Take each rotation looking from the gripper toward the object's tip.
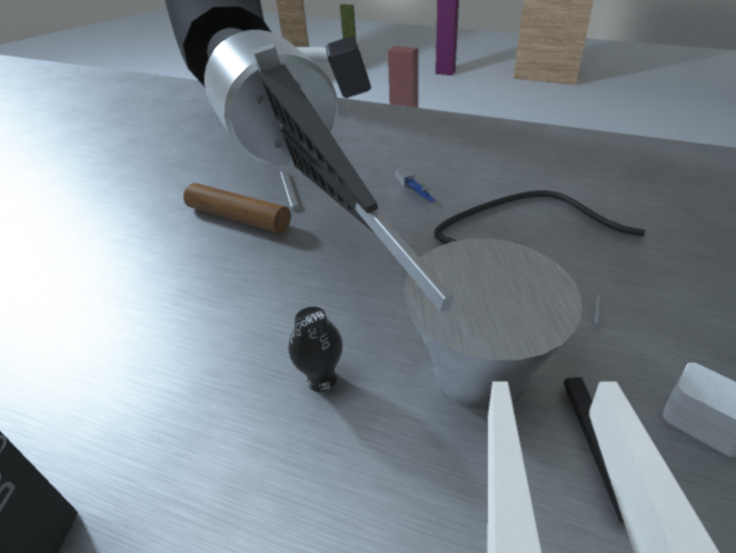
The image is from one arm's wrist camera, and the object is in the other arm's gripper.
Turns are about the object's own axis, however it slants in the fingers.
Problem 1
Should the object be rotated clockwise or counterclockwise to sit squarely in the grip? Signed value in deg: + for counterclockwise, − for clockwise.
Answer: -23.3
